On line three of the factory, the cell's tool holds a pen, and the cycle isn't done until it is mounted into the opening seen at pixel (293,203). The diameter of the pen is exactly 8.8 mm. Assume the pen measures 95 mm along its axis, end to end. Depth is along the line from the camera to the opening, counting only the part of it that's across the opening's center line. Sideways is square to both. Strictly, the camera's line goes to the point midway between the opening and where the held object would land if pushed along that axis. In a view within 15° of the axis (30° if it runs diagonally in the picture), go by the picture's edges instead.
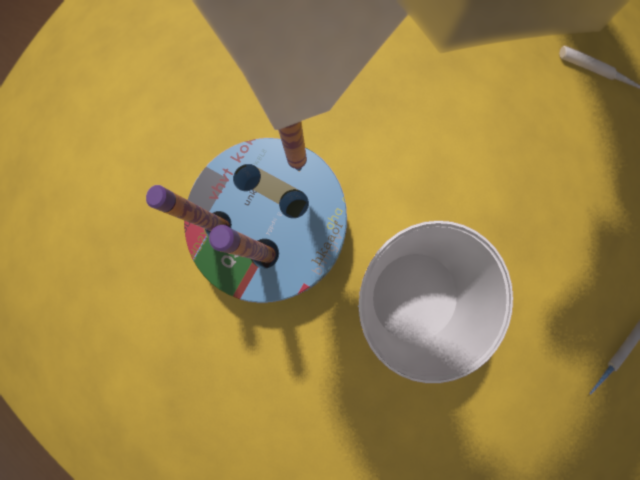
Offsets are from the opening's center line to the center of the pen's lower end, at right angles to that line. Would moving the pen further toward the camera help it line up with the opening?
Yes
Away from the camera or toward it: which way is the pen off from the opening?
away
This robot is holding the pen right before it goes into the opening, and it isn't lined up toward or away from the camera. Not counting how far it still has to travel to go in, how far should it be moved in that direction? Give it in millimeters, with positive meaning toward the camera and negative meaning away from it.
+8 mm
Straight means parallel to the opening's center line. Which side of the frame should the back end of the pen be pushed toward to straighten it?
Left
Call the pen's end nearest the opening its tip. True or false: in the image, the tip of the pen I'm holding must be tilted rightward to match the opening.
True
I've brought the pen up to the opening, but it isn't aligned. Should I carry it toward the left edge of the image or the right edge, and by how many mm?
The left edge, 9 mm
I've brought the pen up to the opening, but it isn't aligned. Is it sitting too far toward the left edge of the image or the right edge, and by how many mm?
The right edge, 9 mm
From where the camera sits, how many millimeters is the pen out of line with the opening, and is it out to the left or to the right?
9 mm, to the right
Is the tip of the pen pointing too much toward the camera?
Yes
